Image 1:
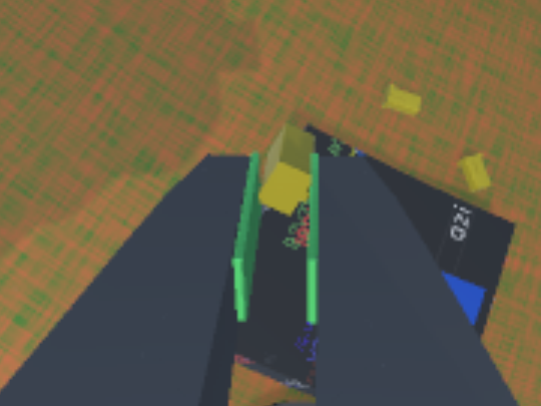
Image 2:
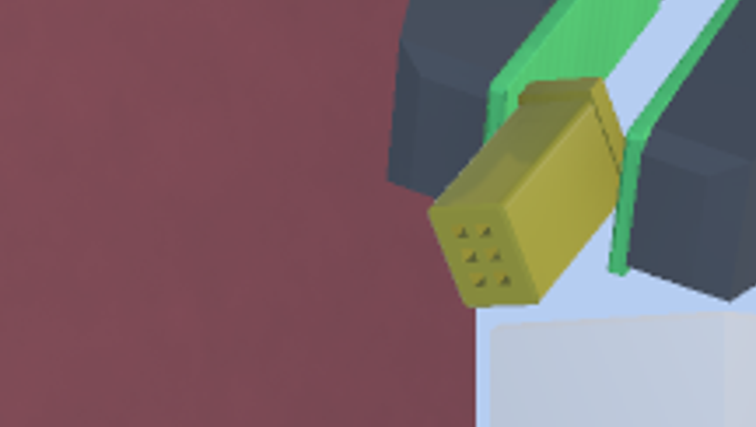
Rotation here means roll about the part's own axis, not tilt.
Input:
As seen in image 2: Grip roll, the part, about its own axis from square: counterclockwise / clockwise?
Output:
Counterclockwise
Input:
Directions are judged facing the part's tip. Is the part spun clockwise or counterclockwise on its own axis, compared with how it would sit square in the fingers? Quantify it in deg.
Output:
27° counterclockwise
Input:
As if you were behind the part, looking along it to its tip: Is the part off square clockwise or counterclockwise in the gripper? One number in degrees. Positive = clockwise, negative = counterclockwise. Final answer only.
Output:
27
